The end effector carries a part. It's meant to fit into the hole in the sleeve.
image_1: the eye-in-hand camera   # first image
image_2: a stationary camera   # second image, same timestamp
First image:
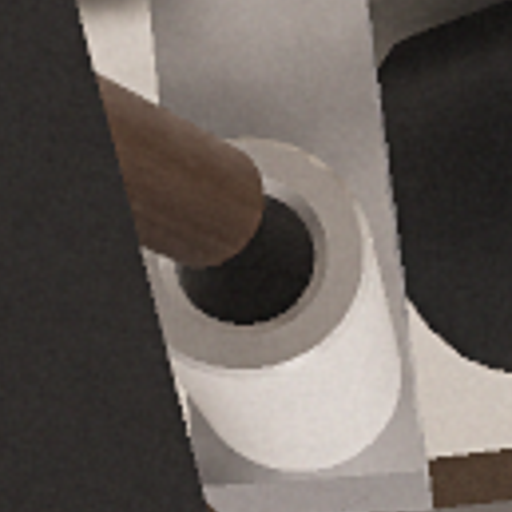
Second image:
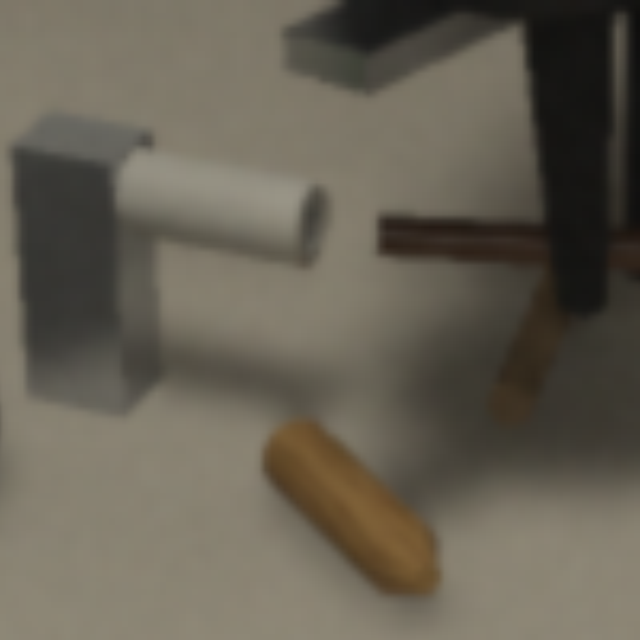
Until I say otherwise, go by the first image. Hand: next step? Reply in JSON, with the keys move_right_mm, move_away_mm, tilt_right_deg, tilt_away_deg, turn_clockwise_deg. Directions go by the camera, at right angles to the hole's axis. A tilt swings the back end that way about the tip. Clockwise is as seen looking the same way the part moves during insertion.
{"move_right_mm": 0.6, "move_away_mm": -0.2, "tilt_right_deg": 20, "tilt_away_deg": -9, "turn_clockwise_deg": 0}
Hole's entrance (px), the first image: (242, 254)
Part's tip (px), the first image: (204, 204)
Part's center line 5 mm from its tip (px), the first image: (150, 177)
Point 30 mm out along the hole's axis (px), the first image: (155, 67)
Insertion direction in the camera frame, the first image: [0.33, 0.31, 0.89]
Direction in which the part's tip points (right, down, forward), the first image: [0.66, 0.28, 0.70]
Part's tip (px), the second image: (376, 235)
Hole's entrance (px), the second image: (313, 225)
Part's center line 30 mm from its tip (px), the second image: (575, 246)
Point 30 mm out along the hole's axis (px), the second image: (498, 260)
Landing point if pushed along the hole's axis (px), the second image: (315, 223)
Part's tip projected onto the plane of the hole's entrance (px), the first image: (229, 256)
